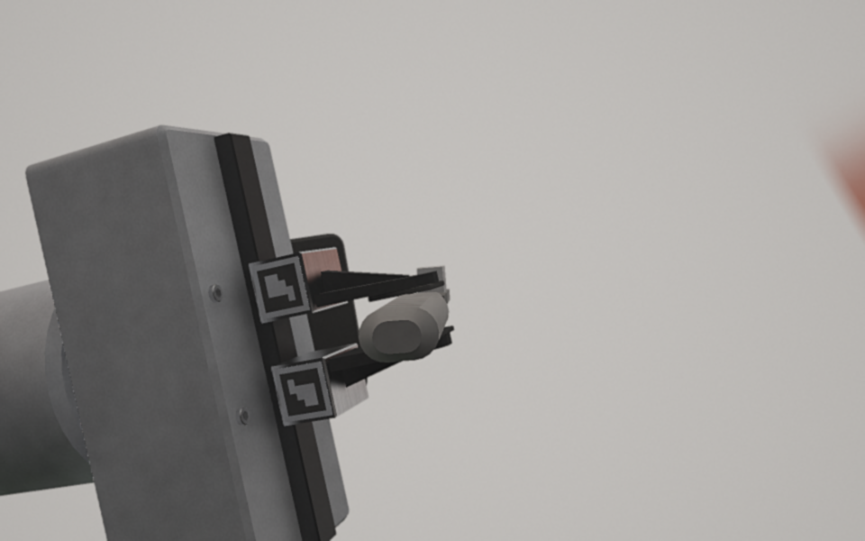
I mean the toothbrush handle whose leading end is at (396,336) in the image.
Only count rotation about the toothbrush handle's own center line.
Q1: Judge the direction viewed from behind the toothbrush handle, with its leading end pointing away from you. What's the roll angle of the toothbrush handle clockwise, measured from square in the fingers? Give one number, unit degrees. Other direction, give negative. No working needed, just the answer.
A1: -8
